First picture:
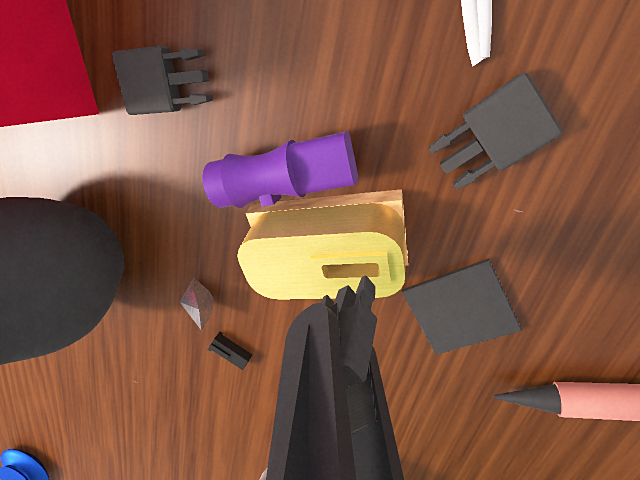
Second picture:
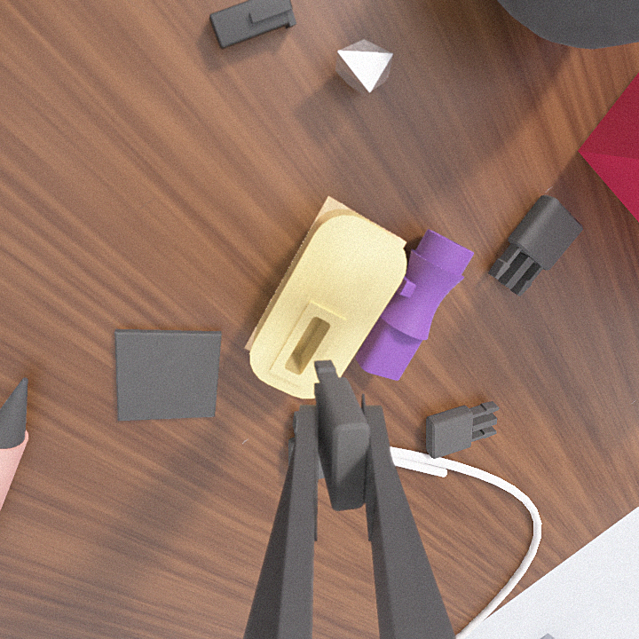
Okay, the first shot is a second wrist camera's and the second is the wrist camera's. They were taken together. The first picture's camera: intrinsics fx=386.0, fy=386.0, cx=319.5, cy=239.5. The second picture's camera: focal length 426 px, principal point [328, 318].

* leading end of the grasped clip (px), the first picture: [348, 292]
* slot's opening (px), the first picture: [350, 270]
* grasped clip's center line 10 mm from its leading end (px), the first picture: [343, 311]
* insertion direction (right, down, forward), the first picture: [0.19, -0.61, 0.77]
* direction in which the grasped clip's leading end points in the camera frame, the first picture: [0.25, -0.52, 0.82]
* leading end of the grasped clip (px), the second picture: [322, 387]
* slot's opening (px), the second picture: [307, 346]
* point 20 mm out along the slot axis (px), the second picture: [308, 372]
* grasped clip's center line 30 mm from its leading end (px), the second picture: [342, 445]
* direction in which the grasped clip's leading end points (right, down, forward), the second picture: [-0.18, -0.36, 0.92]
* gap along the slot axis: 19.2 mm
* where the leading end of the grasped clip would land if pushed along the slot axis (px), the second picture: [319, 361]
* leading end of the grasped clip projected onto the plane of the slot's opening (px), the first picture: [355, 257]

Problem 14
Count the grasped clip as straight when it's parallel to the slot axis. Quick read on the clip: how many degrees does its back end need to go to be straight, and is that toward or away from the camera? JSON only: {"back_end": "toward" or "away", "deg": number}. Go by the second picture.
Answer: {"back_end": "toward", "deg": 2}

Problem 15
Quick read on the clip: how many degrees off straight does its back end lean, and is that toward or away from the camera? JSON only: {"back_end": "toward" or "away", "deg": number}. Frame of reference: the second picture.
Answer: {"back_end": "away", "deg": 2}

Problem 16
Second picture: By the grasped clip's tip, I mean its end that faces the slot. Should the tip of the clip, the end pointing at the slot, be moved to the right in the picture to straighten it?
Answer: Yes

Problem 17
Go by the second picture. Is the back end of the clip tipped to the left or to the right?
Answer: right

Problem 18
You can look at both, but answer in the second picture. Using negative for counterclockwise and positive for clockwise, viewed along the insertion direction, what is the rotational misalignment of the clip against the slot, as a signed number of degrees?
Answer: -29°

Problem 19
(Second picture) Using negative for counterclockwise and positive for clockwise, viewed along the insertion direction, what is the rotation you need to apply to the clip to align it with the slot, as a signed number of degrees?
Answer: +29°

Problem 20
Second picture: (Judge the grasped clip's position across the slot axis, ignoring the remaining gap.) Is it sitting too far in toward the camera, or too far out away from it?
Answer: Too far out away from it

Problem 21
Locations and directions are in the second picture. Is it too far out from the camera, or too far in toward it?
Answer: Too far out from the camera, 6.4 mm.

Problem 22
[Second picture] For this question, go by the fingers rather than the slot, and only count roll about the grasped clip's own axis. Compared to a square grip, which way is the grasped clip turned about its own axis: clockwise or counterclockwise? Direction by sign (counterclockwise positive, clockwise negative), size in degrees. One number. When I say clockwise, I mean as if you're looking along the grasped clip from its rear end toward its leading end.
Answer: 0
